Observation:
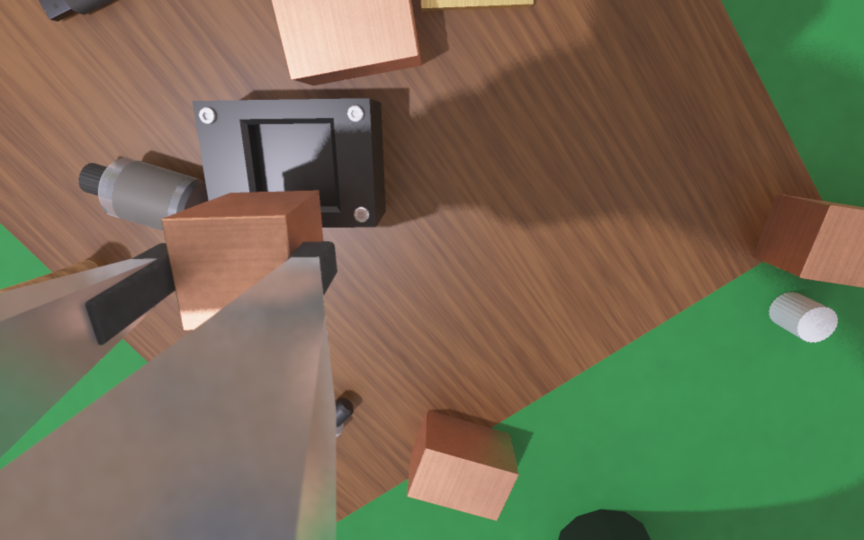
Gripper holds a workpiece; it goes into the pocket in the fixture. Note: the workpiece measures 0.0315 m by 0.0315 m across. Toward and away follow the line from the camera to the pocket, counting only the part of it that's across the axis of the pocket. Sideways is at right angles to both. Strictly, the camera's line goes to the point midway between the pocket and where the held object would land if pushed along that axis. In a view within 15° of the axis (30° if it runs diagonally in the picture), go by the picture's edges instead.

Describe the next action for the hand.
Swing the workpiece's back end 4° further from the camera, pivoting on its leading end. Move the workpiece 20 mm toward the top of the picture and 10 mm nearer to the camera. Then slide it straight in.
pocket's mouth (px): (291, 167)
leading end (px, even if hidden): (280, 233)
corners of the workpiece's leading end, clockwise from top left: (232, 193), (318, 191), (325, 271), (244, 274)
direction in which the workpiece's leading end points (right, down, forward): [-0.06, -0.30, 0.95]
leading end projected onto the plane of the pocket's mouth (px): (295, 223)
